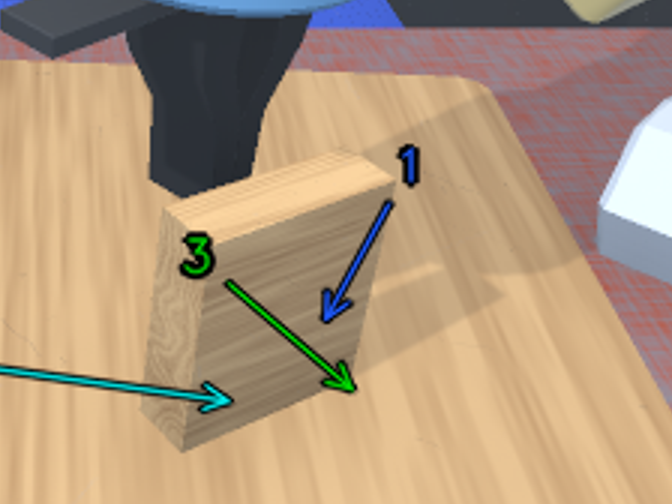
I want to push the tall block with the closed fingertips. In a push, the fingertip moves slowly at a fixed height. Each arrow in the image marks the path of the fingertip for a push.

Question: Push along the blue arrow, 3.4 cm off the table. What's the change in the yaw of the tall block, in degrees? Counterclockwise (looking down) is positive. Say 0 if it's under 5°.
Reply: -21
